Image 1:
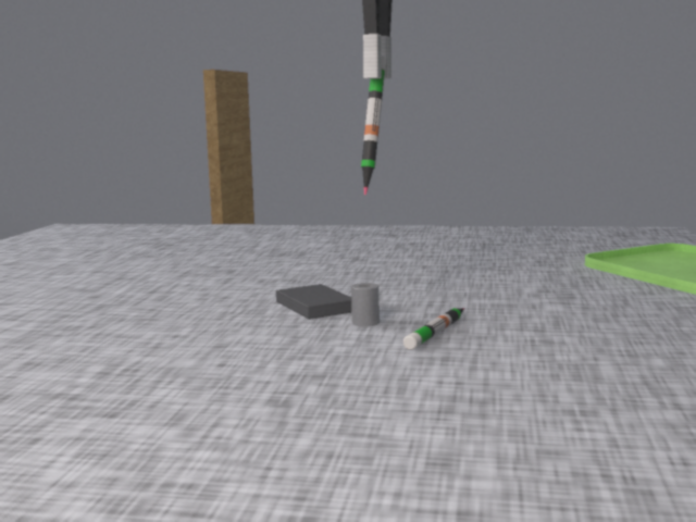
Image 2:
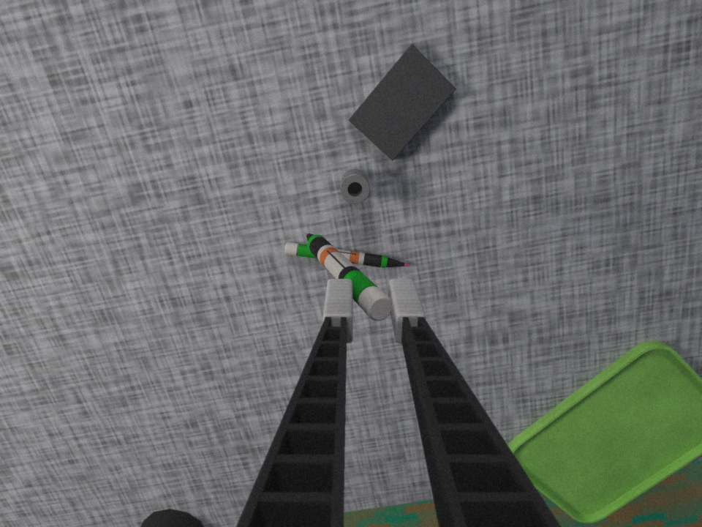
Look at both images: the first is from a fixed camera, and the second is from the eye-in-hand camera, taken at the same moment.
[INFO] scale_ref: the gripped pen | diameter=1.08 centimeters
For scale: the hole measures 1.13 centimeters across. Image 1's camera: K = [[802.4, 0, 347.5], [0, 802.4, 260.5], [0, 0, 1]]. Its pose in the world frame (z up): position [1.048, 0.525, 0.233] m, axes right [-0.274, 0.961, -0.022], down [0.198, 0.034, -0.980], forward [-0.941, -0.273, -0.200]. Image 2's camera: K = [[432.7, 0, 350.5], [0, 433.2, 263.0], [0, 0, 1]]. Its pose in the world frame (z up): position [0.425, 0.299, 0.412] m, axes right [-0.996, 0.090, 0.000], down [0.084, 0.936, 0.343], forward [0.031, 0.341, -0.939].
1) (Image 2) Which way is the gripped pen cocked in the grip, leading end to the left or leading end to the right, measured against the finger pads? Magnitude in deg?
Left, 20°

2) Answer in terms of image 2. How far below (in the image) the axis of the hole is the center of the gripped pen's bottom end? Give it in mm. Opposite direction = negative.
12.4

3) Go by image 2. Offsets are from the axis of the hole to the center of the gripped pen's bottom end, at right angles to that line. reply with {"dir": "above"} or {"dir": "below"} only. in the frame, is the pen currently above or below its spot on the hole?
{"dir": "below"}

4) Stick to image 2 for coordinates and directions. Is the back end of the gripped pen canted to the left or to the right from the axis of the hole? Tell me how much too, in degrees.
Right, 20°

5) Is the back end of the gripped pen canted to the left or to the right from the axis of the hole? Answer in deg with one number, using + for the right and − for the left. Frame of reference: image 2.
20
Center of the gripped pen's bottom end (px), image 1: [365, 194]
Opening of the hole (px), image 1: [365, 285]
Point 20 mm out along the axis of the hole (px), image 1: [364, 261]
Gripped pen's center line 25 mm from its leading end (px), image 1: [368, 162]
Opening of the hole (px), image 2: [355, 189]
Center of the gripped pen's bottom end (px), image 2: [306, 233]
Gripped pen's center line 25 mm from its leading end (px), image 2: [318, 245]
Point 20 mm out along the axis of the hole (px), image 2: [355, 194]
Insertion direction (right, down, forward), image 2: [0.00, -0.34, 0.94]
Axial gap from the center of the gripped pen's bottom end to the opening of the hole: 79.0 mm
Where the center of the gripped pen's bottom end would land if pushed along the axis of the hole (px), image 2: [316, 205]
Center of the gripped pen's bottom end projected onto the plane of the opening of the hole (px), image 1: [367, 295]
